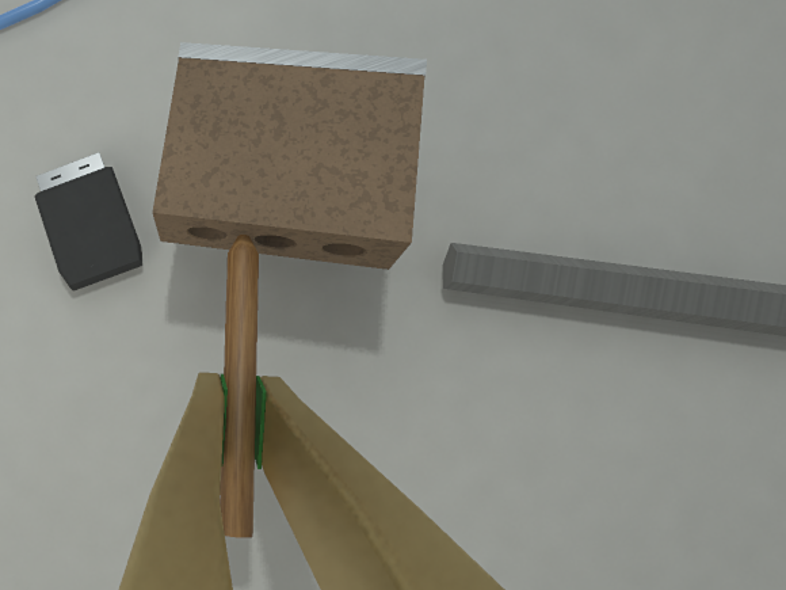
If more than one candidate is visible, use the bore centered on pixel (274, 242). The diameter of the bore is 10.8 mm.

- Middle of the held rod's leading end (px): (243, 236)
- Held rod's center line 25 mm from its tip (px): (241, 330)
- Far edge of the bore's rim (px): (273, 248)
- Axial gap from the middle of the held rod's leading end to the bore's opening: 0.000 m
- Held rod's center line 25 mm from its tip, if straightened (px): (230, 328)
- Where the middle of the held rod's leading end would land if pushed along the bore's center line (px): (243, 235)

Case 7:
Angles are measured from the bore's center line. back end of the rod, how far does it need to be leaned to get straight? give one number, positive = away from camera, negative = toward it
-3°

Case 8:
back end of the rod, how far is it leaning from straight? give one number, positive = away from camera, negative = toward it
+3°

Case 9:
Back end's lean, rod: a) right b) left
a

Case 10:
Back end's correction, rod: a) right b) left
b

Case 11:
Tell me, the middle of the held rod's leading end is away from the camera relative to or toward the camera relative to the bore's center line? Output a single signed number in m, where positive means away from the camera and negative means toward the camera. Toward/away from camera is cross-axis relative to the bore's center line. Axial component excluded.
-0.003

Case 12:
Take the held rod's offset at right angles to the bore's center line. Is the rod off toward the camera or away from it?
toward
